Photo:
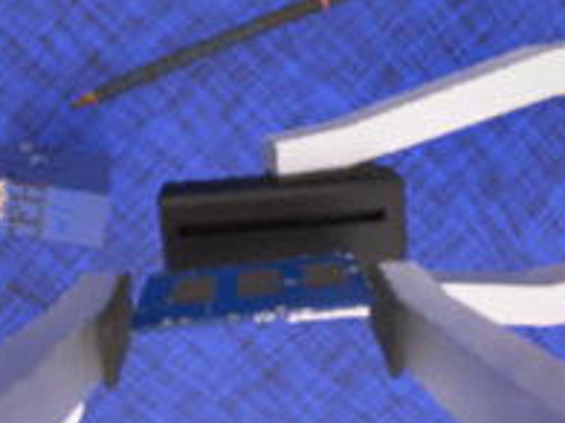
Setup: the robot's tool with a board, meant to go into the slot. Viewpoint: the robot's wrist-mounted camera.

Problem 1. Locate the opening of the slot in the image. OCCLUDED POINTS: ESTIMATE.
[282, 223]
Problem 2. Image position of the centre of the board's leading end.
[249, 265]
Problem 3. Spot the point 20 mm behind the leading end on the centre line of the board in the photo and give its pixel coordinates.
[250, 294]
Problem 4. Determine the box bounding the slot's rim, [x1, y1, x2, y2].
[176, 208, 386, 237]
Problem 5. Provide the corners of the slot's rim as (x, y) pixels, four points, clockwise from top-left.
[176, 224], [385, 208], [386, 221], [177, 237]
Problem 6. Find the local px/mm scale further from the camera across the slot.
4.1
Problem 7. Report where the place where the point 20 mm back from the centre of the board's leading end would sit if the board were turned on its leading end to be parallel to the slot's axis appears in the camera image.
[251, 296]
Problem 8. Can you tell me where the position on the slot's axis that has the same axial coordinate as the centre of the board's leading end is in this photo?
[282, 226]
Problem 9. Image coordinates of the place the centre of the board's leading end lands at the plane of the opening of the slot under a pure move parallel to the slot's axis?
[249, 261]
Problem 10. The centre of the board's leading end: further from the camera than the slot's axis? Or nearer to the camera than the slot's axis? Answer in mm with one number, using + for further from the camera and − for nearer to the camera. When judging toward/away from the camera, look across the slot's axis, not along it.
8.3
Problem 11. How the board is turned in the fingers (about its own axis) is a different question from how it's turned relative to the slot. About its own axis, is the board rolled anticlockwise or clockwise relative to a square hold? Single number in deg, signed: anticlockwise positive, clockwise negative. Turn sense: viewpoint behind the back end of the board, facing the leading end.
5
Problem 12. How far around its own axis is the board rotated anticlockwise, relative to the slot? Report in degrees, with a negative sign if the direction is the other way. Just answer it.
3
